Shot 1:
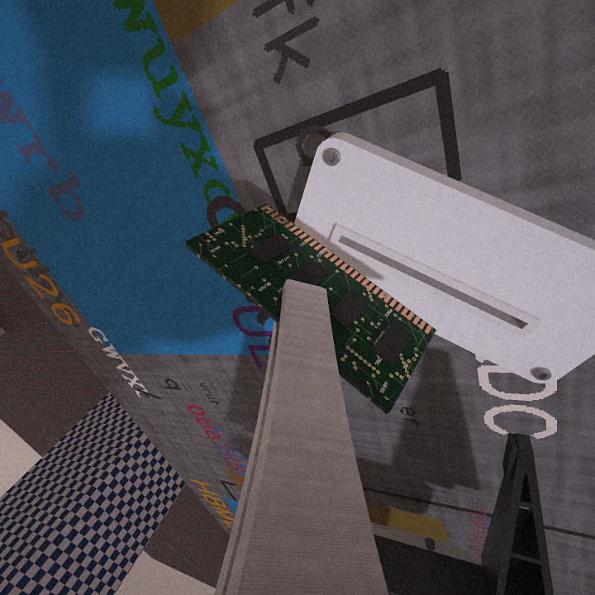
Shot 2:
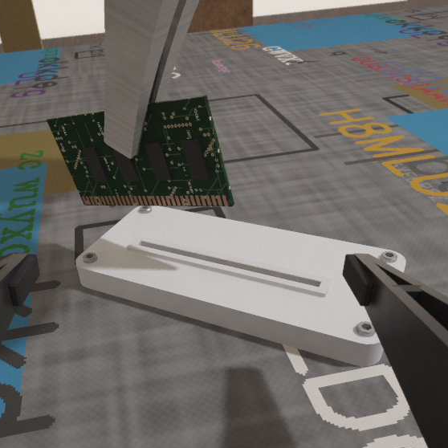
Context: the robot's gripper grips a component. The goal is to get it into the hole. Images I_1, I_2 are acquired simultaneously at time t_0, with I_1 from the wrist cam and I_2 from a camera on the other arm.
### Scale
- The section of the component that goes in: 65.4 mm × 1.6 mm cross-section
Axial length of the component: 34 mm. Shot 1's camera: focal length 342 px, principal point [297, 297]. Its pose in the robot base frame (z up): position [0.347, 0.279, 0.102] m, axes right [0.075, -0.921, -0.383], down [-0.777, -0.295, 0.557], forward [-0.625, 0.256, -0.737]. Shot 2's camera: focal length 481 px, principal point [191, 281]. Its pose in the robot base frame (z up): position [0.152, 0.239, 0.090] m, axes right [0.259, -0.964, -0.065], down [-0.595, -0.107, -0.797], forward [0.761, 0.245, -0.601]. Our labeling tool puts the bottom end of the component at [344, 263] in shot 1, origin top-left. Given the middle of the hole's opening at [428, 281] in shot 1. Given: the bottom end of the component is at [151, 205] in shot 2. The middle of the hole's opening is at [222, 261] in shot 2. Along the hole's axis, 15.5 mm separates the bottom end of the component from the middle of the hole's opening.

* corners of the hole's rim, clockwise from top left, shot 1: [340, 235], [527, 323], [521, 329], [337, 241]
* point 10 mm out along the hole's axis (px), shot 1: [425, 297]
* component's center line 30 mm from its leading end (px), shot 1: [286, 313]
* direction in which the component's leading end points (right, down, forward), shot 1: [0.58, -0.48, 0.66]
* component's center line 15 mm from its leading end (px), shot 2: [136, 164]
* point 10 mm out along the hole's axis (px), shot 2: [221, 236]
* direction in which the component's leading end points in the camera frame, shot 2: [0.28, 0.80, 0.53]
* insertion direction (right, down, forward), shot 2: [0.06, 0.80, 0.60]
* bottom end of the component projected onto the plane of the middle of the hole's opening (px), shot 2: [156, 243]
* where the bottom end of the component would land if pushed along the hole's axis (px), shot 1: [357, 241]
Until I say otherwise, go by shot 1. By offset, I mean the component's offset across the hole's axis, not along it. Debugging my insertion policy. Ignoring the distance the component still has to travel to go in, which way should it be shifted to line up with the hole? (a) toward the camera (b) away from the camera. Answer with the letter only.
b
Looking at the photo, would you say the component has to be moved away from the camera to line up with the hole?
Yes
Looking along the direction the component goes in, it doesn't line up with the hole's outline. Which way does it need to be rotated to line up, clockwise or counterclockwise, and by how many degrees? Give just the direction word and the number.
counterclockwise 4.3
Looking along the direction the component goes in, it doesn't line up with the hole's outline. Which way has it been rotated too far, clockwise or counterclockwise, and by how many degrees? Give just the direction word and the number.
clockwise 4.3
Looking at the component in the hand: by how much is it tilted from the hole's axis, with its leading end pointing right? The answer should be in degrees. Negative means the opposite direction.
12.7
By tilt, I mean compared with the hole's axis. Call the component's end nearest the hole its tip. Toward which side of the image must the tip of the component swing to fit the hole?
Left
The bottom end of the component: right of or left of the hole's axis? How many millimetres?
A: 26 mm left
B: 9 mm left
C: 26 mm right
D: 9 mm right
A
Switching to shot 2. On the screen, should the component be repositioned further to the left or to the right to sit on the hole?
It should be repositioned further to the right.
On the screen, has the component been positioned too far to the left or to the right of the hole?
It has been positioned too far to the left.
